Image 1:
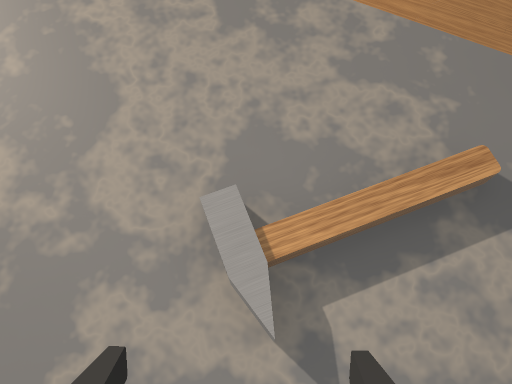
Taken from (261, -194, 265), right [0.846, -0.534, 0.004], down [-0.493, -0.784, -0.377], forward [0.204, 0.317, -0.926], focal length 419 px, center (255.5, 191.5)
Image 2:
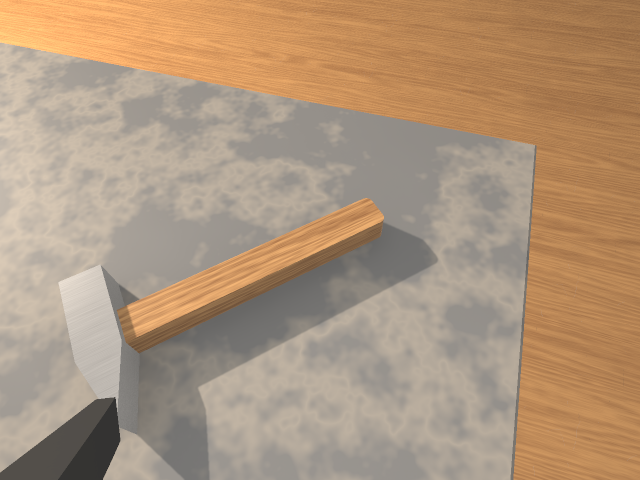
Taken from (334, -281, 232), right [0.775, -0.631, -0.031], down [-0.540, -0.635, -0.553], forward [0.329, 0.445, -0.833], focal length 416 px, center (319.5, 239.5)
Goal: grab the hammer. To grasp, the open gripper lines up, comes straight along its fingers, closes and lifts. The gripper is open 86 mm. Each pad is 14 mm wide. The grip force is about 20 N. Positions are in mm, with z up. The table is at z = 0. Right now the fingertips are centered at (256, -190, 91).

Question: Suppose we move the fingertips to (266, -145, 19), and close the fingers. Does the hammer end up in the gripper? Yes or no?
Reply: Yes

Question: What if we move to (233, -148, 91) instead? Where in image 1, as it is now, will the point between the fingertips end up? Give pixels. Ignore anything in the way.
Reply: (135, 300)

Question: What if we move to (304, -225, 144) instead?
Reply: (453, 376)
